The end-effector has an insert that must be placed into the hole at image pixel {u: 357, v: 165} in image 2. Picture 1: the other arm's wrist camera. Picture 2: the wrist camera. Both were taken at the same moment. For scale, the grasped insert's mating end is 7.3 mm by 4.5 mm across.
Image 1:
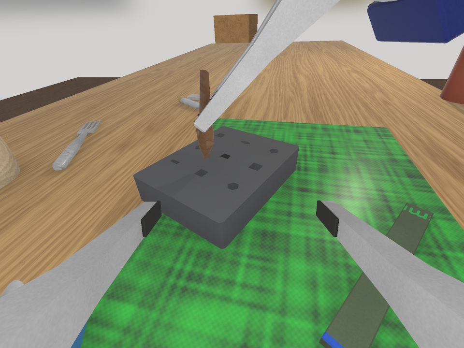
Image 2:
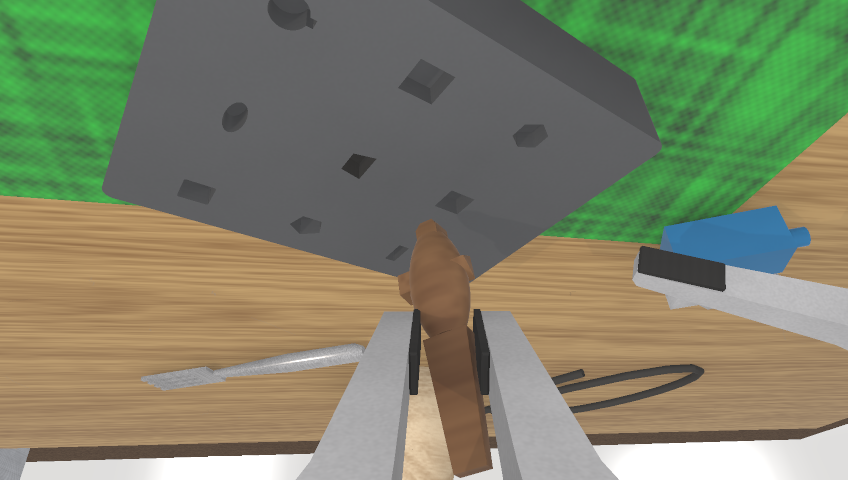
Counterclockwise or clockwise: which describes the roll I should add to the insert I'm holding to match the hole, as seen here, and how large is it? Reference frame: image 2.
Counterclockwise, 30°.
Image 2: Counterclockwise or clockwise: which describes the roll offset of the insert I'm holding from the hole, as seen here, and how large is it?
Clockwise, 30°.
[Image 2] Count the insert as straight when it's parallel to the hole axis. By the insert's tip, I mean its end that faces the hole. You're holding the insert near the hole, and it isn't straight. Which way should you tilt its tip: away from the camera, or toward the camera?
toward
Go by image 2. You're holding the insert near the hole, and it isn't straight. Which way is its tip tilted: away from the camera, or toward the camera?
away
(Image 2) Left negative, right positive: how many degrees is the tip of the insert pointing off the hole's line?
-4°
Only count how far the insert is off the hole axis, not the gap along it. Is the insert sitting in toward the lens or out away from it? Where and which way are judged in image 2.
out
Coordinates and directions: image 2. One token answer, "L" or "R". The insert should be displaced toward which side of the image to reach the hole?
L
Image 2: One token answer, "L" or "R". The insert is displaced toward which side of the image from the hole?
R
